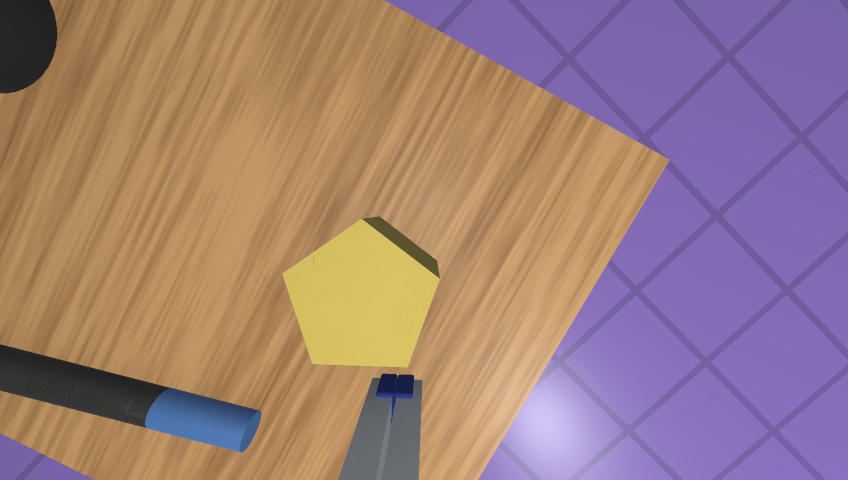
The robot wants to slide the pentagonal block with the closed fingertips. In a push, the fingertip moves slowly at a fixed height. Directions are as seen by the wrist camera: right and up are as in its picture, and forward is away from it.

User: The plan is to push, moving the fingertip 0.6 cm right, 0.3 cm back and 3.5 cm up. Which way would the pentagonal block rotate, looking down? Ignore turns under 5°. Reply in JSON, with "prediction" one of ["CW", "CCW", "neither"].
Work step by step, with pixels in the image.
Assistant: The push goes from [397, 398] to [411, 312].
In the image, it goes mostly up.
The center of mass is at [370, 287].
The push's line passes right of the center of mass.
Pushing up, right of the center of mass, turns it counterclockwise.
Answer: {"prediction": "CCW"}

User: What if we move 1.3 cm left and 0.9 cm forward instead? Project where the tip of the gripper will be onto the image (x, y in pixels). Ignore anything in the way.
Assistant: [368, 388]

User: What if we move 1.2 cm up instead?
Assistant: [397, 369]
